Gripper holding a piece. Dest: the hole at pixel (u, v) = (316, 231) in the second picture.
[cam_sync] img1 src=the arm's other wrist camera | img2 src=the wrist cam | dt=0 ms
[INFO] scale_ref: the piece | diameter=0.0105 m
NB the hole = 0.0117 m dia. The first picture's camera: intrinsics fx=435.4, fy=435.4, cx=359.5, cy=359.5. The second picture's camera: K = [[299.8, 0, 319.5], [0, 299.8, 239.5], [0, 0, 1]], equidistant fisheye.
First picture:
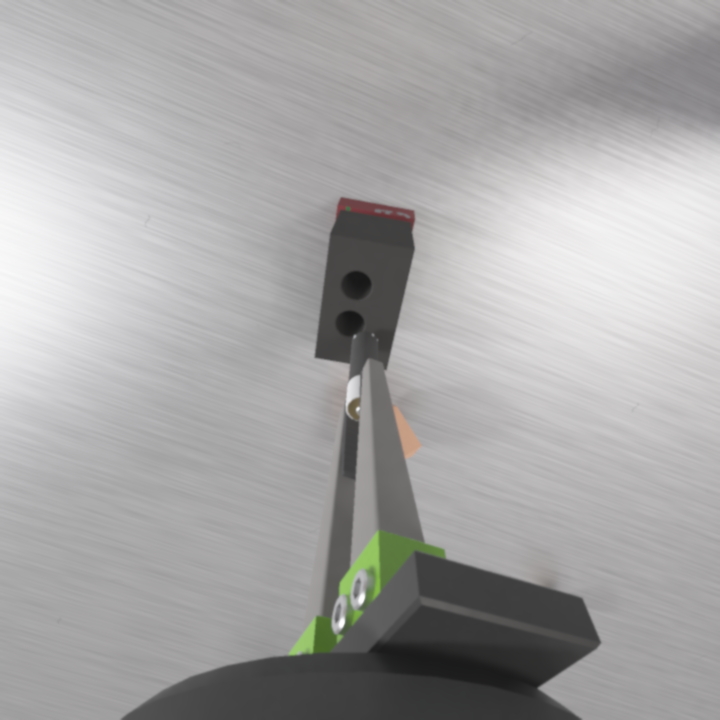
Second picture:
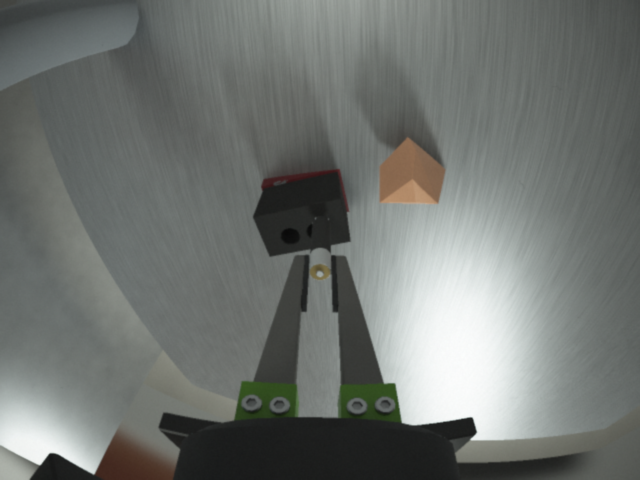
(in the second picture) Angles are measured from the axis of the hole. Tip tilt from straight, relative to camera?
2° away from the camera.
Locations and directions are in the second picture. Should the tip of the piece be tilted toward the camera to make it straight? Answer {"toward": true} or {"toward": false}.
{"toward": true}
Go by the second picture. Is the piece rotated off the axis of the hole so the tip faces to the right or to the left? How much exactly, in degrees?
1 degree right
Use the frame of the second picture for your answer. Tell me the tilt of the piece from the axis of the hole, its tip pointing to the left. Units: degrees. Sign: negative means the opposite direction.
-1
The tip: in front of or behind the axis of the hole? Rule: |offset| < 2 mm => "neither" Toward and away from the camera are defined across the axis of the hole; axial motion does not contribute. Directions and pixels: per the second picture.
In front
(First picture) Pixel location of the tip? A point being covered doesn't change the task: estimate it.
(364, 342)
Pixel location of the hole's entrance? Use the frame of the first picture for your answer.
(350, 324)
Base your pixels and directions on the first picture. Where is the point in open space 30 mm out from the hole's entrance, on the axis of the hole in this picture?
(343, 363)
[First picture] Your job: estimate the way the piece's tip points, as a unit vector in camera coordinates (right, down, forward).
[0.03, -0.52, 0.86]
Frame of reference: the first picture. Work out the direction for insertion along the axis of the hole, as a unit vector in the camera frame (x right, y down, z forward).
[0.06, -0.52, 0.85]
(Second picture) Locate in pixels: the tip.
(321, 223)
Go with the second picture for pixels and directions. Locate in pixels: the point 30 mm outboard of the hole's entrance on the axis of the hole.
(315, 263)
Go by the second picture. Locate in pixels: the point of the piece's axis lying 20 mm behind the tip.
(321, 242)
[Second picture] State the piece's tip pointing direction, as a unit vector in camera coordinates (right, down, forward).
[0.02, -0.56, 0.83]
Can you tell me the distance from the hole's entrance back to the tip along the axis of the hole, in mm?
3.7
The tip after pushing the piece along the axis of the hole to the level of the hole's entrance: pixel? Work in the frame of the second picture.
(321, 219)
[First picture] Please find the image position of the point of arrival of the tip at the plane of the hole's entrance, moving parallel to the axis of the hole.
(365, 338)
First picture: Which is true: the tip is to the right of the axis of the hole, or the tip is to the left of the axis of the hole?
Right
